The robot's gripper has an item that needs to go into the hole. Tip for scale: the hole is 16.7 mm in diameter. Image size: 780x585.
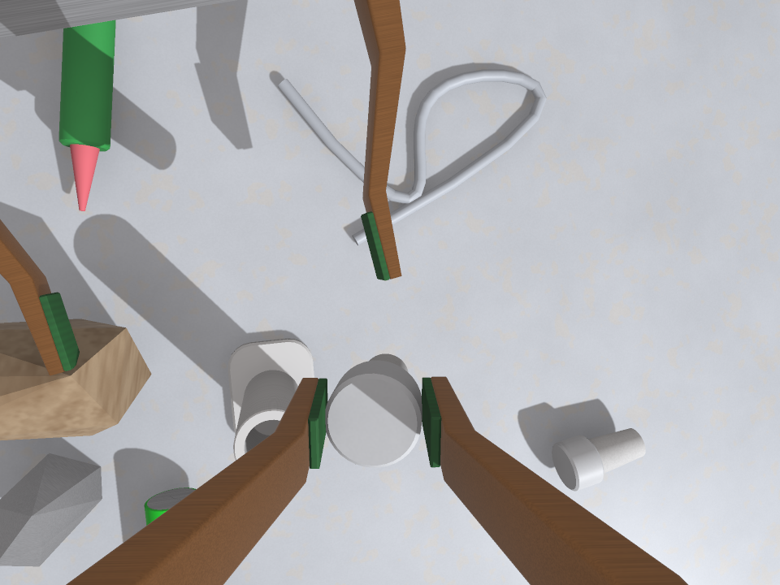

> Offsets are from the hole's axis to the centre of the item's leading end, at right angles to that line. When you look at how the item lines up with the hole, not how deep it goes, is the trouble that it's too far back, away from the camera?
No
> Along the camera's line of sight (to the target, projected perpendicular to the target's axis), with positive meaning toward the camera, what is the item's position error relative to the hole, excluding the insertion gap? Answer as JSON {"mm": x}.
{"mm": 11}
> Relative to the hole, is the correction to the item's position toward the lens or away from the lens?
Away from the lens
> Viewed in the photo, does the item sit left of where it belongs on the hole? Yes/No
No
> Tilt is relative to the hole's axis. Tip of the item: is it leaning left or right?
Right.
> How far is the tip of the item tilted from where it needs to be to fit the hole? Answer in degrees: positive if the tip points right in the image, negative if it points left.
+17°
